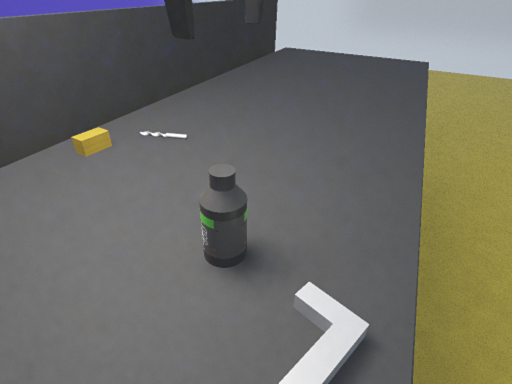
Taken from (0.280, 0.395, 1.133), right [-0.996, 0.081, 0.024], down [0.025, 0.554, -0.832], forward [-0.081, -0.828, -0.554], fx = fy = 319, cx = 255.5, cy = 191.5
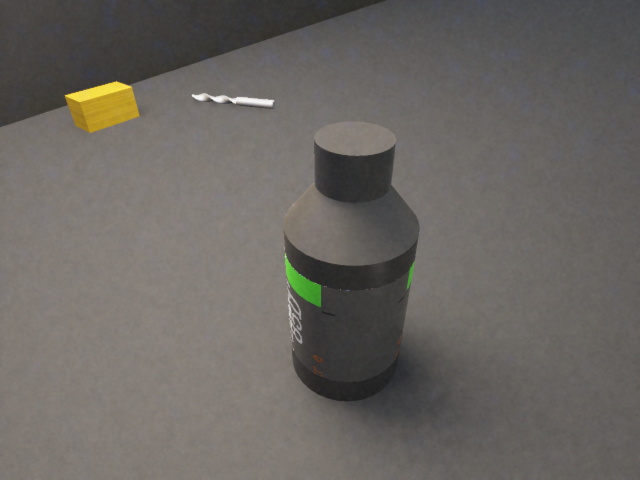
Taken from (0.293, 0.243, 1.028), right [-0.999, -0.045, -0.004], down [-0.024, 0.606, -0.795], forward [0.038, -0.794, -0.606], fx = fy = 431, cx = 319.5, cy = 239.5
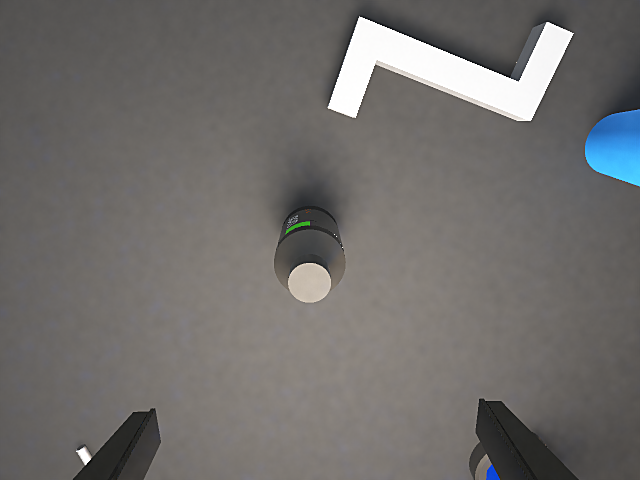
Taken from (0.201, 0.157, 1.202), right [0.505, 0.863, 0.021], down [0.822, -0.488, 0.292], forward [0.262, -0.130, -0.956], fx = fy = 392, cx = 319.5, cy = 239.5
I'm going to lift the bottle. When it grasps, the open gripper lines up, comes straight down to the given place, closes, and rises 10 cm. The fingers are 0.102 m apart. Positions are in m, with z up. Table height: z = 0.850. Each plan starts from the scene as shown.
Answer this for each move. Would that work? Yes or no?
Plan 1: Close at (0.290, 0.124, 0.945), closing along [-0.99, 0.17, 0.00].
No
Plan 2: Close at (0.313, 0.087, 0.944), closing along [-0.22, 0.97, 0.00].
No
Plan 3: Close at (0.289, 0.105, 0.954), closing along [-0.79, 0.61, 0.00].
Yes
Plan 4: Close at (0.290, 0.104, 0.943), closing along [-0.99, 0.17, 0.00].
Yes
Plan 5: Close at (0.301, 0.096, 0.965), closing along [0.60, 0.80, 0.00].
No
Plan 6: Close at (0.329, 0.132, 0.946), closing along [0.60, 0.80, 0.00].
No
